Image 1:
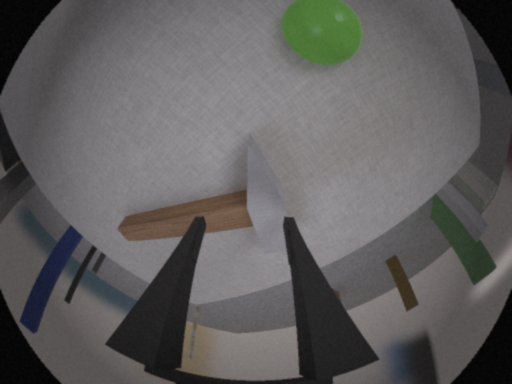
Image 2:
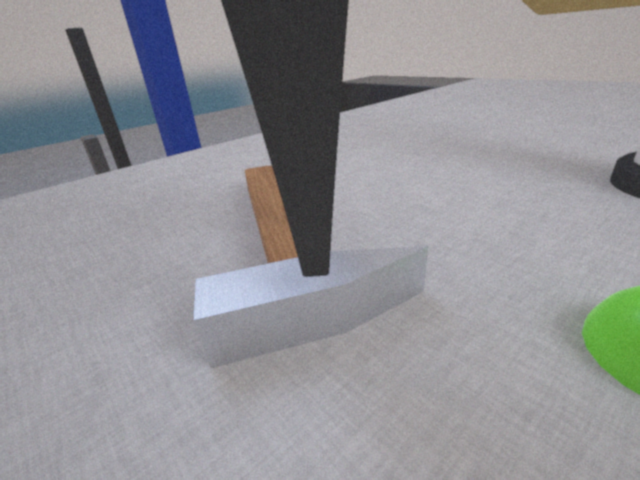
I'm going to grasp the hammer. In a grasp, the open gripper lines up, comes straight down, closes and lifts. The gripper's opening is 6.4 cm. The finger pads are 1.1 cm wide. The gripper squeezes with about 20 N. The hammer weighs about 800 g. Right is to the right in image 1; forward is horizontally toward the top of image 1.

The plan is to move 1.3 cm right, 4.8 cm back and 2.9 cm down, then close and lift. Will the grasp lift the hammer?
No.

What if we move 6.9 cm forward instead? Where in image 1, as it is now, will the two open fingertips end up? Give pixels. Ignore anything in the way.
(187, 138) and (293, 136)

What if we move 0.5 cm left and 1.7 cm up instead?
(194, 235) and (279, 237)
